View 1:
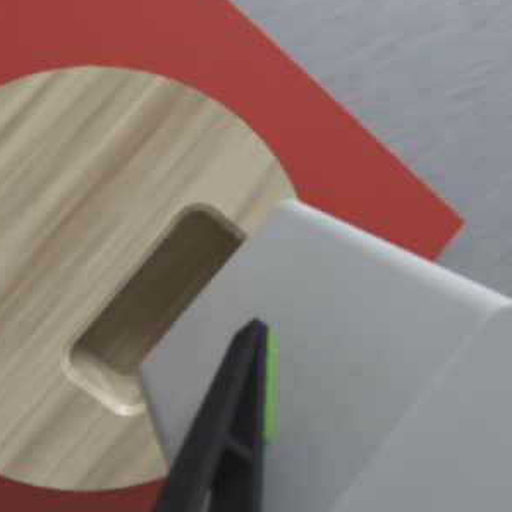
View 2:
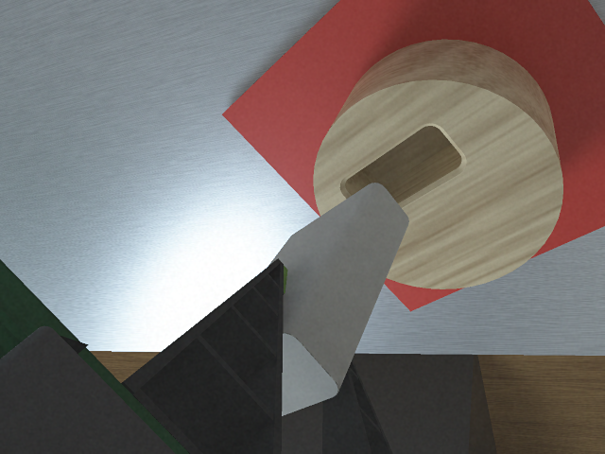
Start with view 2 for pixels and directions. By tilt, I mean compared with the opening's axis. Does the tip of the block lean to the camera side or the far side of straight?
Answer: It leans to the far side, by 4°.
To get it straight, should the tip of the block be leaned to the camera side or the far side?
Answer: Lean it 4° to the camera side.
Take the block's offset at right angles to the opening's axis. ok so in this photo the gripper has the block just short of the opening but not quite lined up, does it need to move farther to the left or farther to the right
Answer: farther to the right
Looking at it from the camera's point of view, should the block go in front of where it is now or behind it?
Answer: front
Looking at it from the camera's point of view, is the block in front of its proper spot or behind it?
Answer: behind
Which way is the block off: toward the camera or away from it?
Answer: Away from the camera, 8 mm.
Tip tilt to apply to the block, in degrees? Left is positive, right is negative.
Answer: +5°
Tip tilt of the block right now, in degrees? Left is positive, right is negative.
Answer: -5°
